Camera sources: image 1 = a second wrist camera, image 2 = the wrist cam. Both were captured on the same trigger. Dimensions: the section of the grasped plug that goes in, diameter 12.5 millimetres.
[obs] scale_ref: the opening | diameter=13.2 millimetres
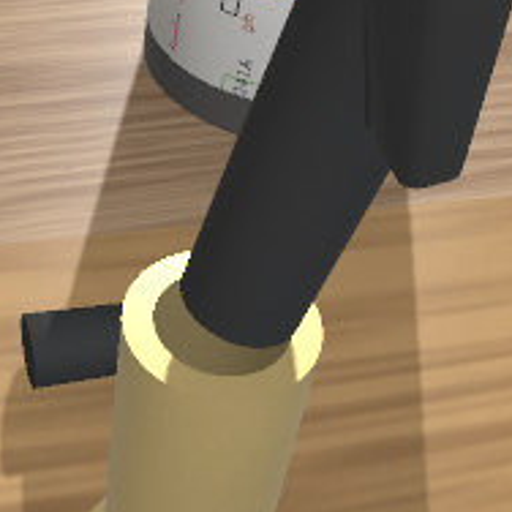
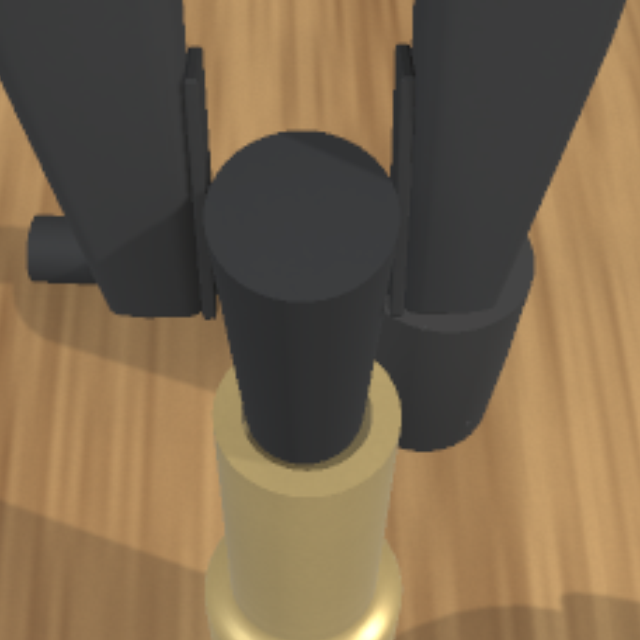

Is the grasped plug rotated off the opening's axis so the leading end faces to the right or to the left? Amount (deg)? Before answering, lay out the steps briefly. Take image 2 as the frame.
Leading end at [304, 407]
30 mm back along its center line: [302, 273]
If it were straight, that would be at [307, 206]
The difference has a component of 3.8 px to the left
At about 13.22 px/mm, that's 3.8 / 13.22 = 0.3 mm
Its upper end leans asin(0.3 / 30) = 1° that way, so its leading end points to the right
=> 1° right

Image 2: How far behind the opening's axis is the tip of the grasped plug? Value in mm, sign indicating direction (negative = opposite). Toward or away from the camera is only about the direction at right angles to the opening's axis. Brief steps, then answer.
Image 2: leading end at [304, 407], opening at [306, 412]
Image 1: leading end at [240, 299], opening at [222, 321]
Let g be the gap along the axis, d the offset away from image 2's camera, and s the offset to the right in image 2
s ≈ -0.2 mm
In image 2 it looks 0.5 mm out along the axis: 0.51 g + 0.86 d = 0.5
In image 1 it looks 2.3 mm out along the axis: 0.67 g - 0.27 d + 0.69 s = 2.3
Solving: g = 3.1 mm, d = -1.3 mm
=> -1.3

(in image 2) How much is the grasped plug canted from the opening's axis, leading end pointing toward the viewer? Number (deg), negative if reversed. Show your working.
Leading end at [304, 407]
30 mm back along its center line: [302, 273]
If it were straight, that would be at [307, 206]
The difference has a component of 61.8 px toward the viewer
At about 10.27 px/mm, that's 61.8 / 10.27 = 6.0 mm
Its upper end leans asin(6.0 / 30) = 12° that way, so its leading end points away from the viewer
=> -12
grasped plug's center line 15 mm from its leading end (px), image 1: [299, 178]
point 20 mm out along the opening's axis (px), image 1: [254, 158]
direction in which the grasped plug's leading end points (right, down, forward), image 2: [0.02, 0.30, 0.95]
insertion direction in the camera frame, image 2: [0.00, 0.49, 0.87]
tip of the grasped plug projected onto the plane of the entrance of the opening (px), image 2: [304, 423]
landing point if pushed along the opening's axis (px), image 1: [236, 322]
